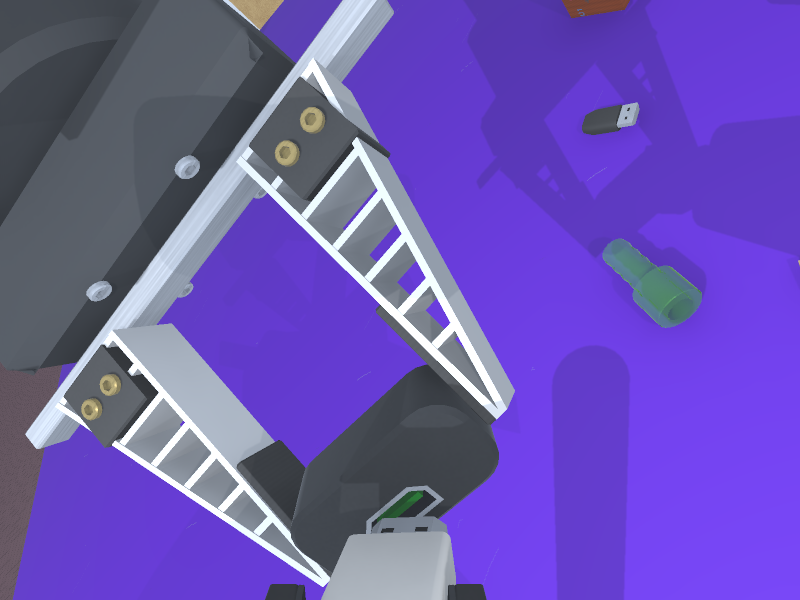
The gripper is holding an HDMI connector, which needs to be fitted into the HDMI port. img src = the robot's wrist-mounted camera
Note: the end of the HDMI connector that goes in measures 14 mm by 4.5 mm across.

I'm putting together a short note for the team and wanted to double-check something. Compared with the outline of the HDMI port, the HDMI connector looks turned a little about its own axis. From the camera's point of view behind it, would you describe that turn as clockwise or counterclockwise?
Clockwise
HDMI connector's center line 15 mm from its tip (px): [395, 581]

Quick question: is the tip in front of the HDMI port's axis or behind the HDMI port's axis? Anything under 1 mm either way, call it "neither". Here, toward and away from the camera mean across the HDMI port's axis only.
behind

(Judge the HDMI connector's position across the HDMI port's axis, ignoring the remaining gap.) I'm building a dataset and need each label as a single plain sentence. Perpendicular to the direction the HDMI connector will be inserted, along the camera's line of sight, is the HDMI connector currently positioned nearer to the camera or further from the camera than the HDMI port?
It is positioned further from the camera.
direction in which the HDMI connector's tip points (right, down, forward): [0.16, -0.16, 0.97]
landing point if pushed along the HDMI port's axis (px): [409, 522]
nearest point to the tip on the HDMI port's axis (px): [399, 519]

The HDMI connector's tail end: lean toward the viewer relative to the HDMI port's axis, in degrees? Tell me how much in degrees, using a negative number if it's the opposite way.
11.4

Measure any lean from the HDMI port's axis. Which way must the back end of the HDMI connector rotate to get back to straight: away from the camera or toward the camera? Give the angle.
Away from the camera, 11.4°
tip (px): [409, 527]
